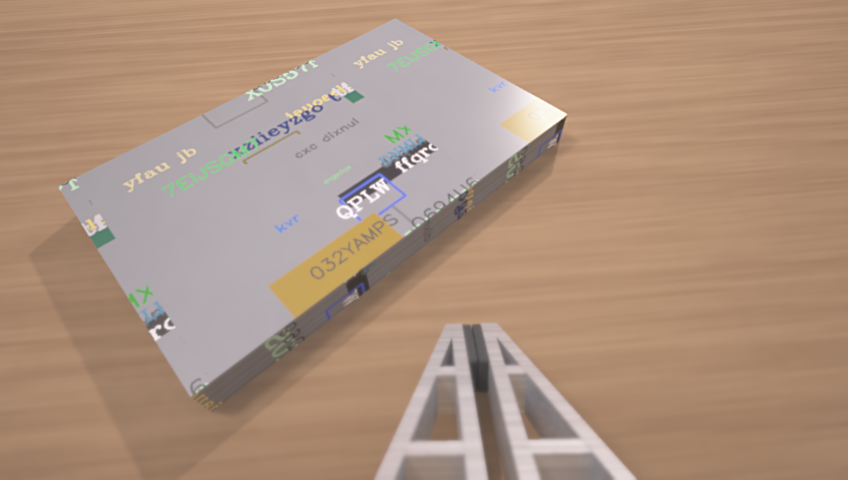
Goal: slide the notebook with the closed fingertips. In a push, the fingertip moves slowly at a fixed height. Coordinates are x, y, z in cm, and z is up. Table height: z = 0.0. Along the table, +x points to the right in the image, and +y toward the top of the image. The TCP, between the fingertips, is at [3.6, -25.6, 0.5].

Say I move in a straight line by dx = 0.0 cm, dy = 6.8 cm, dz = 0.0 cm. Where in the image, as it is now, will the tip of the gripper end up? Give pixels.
[460, 152]

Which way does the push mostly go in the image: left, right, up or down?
up

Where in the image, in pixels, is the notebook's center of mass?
[328, 161]

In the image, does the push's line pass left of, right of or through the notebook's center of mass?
Right of it

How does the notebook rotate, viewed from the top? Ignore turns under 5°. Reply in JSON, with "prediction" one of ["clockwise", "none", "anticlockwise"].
{"prediction": "anticlockwise"}
